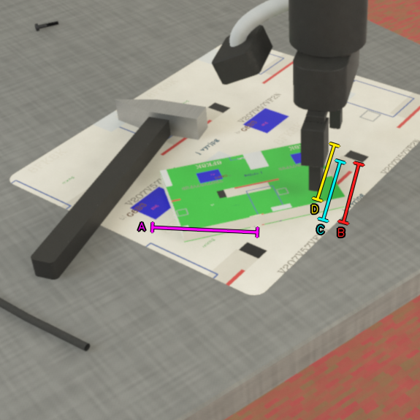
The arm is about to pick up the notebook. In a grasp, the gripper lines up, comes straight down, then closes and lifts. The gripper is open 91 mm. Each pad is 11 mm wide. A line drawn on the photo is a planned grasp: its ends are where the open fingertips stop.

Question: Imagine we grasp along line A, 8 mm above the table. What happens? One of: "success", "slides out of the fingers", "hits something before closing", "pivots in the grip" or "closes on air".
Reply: slides out of the fingers
